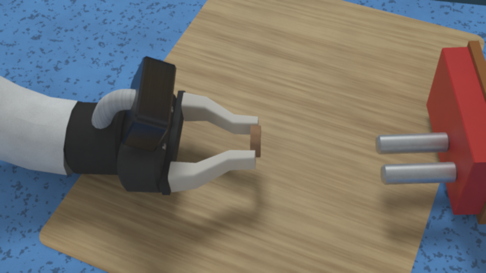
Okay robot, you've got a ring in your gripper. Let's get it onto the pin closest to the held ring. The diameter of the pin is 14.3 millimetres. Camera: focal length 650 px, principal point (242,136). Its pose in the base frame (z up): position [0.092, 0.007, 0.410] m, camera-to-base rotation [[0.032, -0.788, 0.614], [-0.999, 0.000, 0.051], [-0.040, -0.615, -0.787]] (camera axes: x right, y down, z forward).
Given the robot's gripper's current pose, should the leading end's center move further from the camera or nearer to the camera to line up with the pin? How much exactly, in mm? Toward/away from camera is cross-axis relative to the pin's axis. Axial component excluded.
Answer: Unclear from this view: probably between 14 mm nearer and 3 mm further. A closer look or another angle would help.
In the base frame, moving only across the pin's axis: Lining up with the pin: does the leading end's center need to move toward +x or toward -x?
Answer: -x
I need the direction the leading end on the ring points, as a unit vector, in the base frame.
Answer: [0.00, -1.00, -0.02]
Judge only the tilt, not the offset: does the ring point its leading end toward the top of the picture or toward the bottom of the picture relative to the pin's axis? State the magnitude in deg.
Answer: 2.5° down
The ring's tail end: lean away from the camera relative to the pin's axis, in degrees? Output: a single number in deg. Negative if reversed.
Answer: 0.5
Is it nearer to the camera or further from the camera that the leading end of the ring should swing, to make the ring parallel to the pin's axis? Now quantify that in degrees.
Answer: 0.5° further
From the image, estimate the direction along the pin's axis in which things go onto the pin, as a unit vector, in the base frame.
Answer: [0.04, -1.00, 0.00]
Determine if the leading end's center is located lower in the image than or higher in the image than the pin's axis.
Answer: Higher
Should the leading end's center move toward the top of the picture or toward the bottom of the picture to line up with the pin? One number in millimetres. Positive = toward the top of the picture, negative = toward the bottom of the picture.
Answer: -5
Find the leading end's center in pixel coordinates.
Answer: (260,141)
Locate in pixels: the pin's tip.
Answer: (376,144)
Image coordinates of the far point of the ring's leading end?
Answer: (260,141)
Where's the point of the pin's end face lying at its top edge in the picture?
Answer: (376,137)
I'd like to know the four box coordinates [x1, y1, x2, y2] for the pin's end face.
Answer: [375, 137, 378, 152]
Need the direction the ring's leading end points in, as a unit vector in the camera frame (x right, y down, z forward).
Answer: [1.00, 0.01, -0.03]
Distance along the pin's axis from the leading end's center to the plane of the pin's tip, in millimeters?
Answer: 83 mm
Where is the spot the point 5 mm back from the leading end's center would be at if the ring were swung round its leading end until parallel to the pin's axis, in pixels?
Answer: (253,141)
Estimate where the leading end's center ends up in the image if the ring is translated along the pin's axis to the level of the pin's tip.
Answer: (375,137)
